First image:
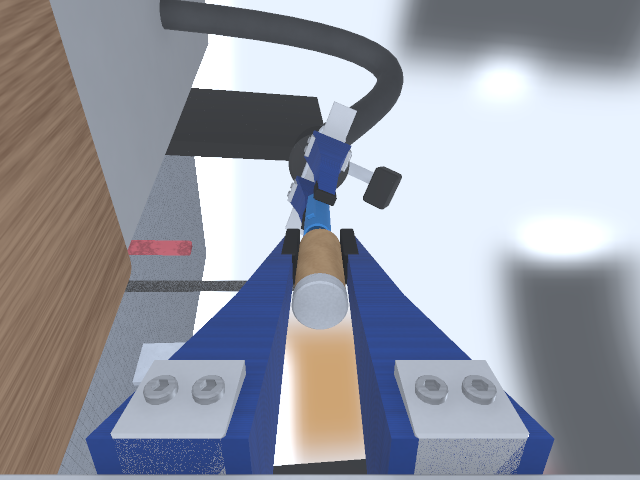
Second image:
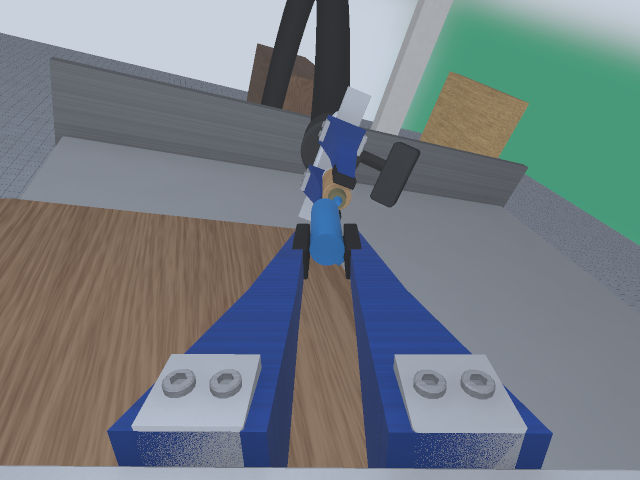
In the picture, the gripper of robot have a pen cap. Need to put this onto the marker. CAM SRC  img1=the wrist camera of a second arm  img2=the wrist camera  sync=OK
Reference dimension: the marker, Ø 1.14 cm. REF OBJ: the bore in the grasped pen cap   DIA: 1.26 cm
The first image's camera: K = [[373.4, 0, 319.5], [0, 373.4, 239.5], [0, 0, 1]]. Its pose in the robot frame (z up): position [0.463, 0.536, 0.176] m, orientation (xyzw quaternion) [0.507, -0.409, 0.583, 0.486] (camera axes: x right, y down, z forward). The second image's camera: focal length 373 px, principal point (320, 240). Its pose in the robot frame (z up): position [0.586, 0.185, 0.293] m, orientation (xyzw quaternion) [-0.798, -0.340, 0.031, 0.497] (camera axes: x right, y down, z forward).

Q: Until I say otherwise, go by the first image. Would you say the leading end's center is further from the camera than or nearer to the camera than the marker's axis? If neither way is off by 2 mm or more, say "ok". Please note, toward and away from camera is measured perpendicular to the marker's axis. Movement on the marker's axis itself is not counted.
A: Further
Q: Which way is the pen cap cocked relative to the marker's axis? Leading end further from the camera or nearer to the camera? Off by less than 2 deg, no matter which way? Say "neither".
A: neither
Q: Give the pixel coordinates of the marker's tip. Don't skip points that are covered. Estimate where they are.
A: (320, 236)
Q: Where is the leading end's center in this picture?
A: (317, 237)
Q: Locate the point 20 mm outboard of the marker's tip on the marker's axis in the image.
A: (320, 221)
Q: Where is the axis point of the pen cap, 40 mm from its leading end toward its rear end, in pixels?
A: (317, 211)
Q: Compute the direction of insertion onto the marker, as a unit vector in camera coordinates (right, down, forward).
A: [0.00, 0.39, -0.92]
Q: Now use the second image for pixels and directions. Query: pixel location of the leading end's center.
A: (324, 211)
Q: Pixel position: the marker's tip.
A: (337, 203)
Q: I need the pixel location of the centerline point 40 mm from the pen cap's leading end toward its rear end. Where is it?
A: (326, 241)
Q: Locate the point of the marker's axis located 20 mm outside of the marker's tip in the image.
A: (339, 215)
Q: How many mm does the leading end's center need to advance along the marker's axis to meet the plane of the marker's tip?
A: 17.9 mm
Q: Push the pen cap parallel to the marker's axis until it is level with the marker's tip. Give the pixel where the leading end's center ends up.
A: (324, 201)
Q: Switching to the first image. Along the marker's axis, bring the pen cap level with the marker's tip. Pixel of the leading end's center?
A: (317, 251)
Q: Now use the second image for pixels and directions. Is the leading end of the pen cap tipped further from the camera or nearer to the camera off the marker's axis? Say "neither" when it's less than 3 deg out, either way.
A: neither
